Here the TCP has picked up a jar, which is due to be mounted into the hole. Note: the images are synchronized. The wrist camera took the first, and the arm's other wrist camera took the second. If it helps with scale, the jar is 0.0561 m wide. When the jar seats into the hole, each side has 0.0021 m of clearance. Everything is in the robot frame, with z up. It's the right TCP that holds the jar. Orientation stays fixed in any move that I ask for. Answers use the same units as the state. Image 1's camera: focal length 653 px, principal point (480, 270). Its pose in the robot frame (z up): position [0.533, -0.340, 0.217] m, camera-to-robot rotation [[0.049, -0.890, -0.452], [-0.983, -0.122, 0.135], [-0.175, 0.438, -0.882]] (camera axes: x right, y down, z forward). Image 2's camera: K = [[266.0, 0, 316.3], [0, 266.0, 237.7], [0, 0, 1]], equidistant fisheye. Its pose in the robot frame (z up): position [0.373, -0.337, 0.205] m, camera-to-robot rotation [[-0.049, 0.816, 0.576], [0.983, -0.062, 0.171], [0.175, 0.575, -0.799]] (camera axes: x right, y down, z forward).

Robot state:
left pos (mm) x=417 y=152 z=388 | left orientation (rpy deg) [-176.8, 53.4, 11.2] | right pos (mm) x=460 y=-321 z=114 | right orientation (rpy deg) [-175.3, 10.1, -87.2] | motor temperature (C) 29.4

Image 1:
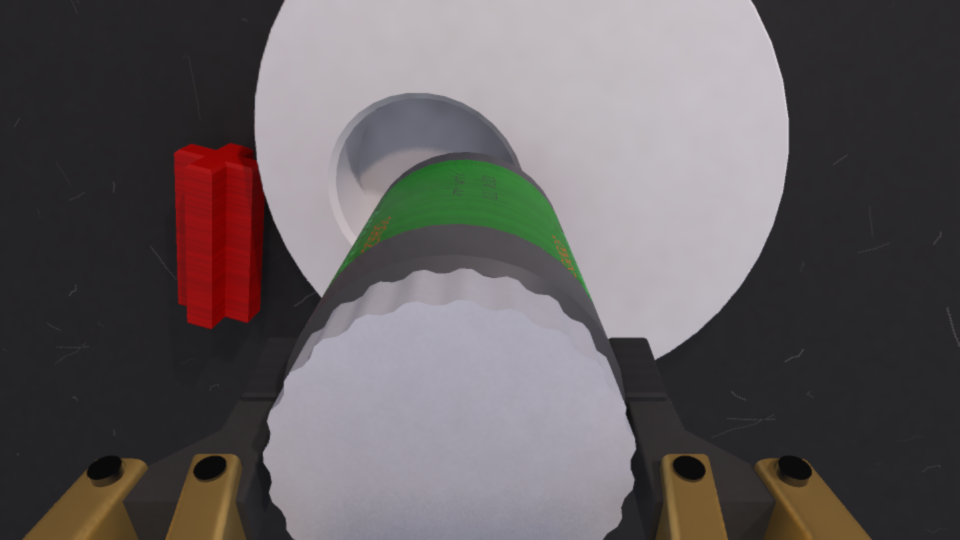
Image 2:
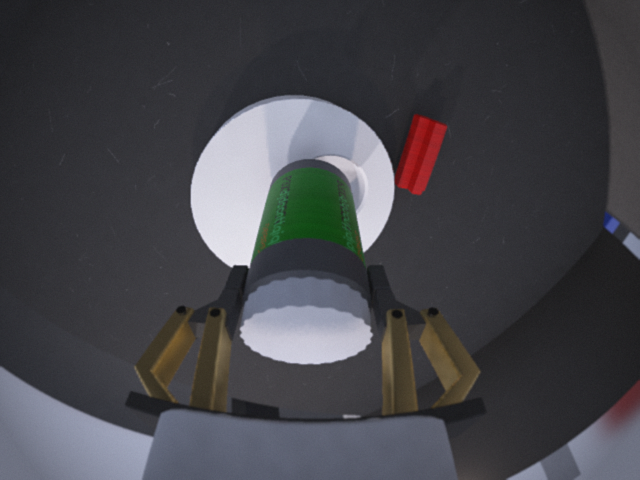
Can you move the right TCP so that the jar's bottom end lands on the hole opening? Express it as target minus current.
x=8 y=16 z=-16

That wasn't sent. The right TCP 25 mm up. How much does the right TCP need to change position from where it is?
x=0 y=0 z=25
